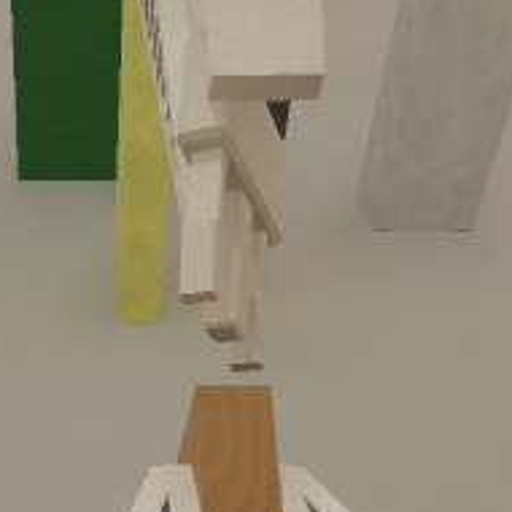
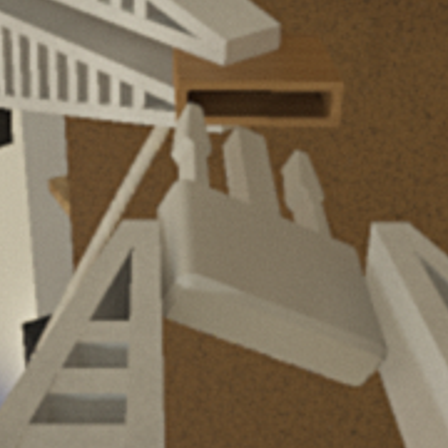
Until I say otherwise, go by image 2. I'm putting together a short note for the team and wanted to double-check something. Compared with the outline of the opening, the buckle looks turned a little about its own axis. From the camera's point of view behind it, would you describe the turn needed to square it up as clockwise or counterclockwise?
Counterclockwise
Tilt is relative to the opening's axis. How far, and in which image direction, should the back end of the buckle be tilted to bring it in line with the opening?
2° to the right
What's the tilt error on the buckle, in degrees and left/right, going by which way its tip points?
2° right
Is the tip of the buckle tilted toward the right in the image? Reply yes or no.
yes
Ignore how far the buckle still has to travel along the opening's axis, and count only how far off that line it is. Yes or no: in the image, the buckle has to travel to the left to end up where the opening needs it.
No
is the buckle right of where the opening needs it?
no
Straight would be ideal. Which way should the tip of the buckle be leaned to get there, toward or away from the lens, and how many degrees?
Away from the lens, 6°
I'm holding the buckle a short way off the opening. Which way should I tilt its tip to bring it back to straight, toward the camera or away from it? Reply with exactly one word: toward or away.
away
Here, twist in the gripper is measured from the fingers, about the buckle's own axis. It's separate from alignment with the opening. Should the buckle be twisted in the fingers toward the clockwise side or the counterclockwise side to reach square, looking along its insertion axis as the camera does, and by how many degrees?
the counterclockwise side, 26 degrees
